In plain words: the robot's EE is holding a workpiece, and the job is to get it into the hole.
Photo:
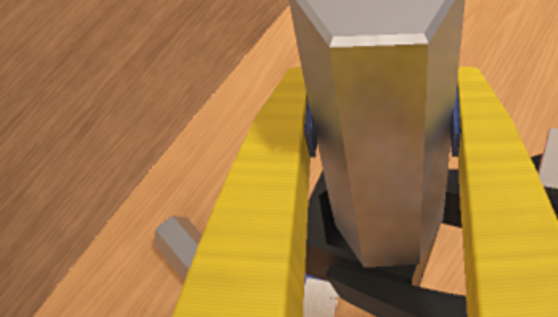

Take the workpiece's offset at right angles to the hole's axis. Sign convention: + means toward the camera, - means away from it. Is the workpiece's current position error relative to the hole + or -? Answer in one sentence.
The error is +.
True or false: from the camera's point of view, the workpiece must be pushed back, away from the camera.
True
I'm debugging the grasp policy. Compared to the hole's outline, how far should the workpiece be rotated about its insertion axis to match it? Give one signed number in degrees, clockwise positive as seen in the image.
22°
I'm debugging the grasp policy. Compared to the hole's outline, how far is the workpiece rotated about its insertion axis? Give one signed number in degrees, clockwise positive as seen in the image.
-22°
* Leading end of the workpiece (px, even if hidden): (389, 224)
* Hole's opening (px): (369, 211)
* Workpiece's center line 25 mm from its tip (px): (386, 178)
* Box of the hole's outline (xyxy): [319, 167, 420, 259]
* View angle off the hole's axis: 25°
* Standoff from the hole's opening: 0.0002 m
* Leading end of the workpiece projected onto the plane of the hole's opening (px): (389, 225)
